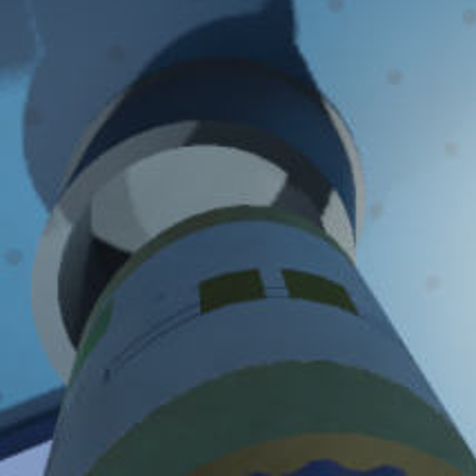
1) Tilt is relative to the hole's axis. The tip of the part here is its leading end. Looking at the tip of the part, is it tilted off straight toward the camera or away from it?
Away
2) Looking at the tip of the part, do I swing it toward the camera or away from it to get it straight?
Toward
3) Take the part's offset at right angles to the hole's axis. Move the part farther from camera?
Yes
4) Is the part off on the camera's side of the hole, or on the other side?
the camera's side
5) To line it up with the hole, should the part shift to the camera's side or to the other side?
the other side
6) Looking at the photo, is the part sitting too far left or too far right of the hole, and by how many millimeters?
Too far right, 8.5 mm
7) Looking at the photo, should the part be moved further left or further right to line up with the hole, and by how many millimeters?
Further left, 8.5 mm
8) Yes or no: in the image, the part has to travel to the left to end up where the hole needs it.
Yes
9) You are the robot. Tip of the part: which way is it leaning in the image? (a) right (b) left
b
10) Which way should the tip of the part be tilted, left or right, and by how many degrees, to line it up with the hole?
Right, 5 degrees
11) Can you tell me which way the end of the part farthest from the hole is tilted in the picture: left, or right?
Right
